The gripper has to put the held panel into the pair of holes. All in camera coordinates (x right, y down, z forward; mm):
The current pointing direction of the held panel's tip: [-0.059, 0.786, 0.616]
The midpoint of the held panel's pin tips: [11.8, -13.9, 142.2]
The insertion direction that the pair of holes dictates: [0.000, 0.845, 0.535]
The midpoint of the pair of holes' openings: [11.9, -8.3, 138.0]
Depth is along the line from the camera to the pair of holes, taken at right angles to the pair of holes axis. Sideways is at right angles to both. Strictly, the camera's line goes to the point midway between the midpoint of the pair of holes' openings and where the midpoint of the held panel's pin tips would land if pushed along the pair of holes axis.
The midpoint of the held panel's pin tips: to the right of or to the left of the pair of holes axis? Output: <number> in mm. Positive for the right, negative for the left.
-0.7

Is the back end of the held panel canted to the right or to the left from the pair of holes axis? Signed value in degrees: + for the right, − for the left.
4

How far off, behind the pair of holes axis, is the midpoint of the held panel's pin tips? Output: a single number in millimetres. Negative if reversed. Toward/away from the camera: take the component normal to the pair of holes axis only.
6.5

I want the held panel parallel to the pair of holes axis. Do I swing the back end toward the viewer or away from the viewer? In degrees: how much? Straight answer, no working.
Away, 5 deg
